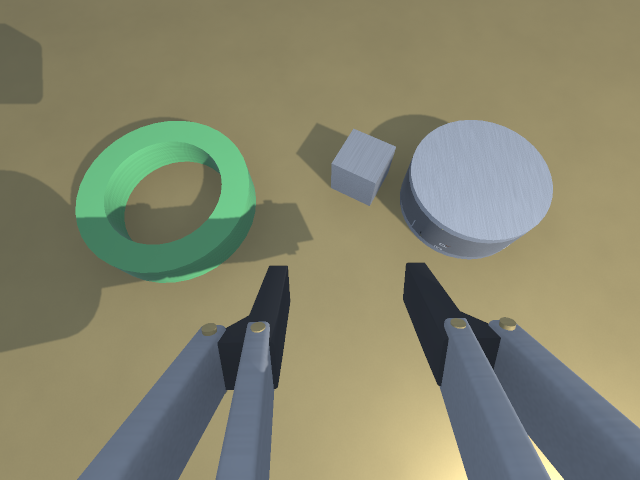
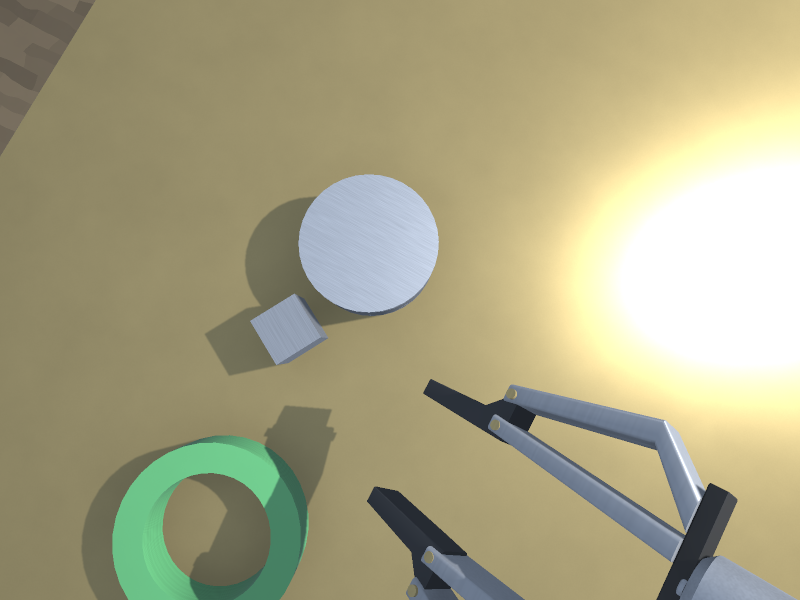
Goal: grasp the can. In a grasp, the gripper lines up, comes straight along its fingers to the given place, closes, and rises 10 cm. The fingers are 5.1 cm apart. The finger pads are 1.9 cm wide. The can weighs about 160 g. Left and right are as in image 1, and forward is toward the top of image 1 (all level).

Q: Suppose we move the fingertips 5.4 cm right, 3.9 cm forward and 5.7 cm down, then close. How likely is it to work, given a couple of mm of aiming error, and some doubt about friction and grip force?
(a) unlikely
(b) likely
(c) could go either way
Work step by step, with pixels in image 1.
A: Open fingertips: (384, 245) and (464, 244)
Their height above the table: 1.2 cm
Way in: a finger hits the can at (490, 242).
Answer: a

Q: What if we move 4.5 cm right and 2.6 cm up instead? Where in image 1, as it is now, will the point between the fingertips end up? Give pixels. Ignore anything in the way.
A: (472, 265)

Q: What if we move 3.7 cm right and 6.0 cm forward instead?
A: (417, 167)

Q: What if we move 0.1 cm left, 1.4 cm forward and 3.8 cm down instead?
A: (340, 275)

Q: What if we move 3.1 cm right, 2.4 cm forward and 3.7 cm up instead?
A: (434, 195)

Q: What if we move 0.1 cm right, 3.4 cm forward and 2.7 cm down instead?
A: (344, 235)

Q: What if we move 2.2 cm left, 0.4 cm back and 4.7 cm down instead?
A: (303, 310)

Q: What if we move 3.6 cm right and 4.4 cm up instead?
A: (467, 249)
